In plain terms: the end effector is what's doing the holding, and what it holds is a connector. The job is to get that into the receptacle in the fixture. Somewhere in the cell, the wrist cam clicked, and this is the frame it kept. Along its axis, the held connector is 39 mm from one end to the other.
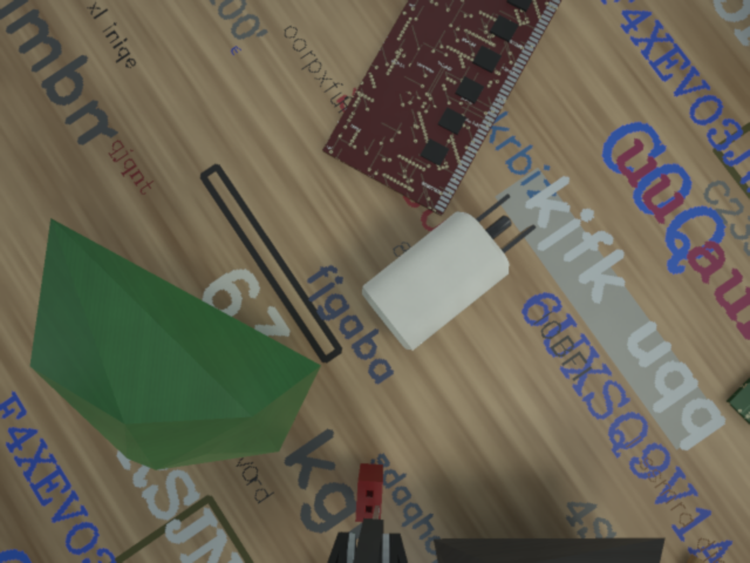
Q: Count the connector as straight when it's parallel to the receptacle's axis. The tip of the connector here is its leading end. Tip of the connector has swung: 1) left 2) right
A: 2
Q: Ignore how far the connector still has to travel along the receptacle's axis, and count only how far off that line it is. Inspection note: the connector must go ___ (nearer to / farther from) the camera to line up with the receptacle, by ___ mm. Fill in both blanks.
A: Nearer to, 2 mm
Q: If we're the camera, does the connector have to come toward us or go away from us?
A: toward us
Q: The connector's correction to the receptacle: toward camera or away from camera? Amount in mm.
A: Toward camera, 2 mm.
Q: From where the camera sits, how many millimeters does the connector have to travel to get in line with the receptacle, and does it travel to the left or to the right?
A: 3 mm, to the left
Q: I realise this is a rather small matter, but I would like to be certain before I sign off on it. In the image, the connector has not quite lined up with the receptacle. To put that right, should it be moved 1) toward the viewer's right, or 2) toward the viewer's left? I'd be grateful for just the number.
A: 2
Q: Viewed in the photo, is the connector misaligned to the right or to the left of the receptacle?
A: Right
